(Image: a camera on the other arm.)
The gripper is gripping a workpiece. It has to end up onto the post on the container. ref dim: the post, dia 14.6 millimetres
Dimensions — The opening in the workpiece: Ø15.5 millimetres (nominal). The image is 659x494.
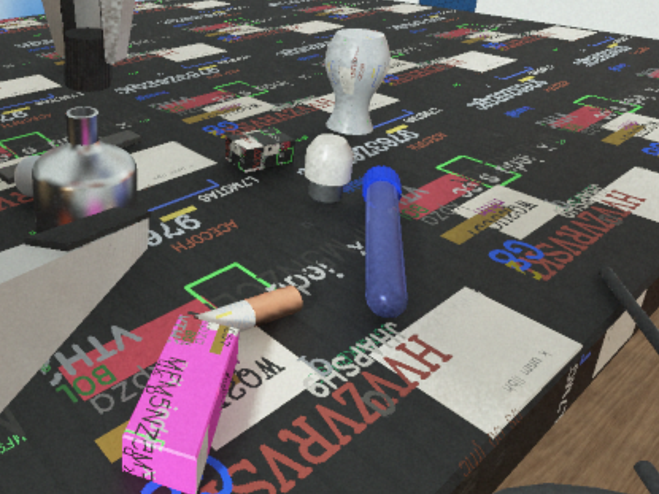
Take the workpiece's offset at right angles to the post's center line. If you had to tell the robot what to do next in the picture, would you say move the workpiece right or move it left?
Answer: I'd say move it left.
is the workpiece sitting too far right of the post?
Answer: yes
